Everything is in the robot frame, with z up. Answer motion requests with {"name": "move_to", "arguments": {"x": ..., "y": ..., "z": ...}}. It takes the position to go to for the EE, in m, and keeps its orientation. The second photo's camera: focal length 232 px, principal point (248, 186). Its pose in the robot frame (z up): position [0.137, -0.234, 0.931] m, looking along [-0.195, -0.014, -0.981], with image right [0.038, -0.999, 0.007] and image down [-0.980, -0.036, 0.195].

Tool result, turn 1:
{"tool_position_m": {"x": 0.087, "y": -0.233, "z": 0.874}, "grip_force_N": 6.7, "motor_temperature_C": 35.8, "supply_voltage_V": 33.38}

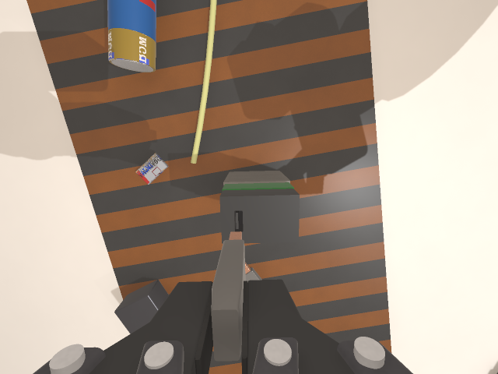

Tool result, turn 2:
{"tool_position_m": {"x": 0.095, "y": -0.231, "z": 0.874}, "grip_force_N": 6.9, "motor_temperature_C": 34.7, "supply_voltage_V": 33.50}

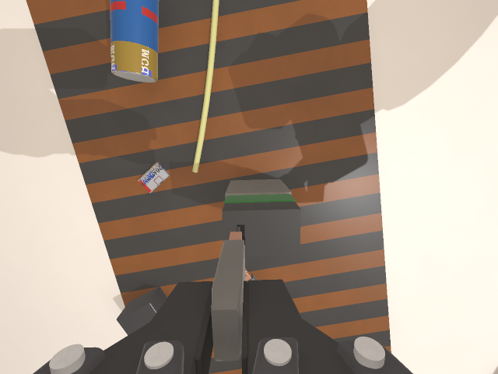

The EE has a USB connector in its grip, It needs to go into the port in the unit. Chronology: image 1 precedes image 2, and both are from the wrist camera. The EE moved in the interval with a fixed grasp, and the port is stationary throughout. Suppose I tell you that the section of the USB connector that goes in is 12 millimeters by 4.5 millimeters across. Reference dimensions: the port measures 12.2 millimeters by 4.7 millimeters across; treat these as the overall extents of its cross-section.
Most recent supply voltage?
33.50 V
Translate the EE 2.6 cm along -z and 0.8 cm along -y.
{"name": "move_to", "arguments": {"x": 0.095, "y": -0.239, "z": 0.848}}
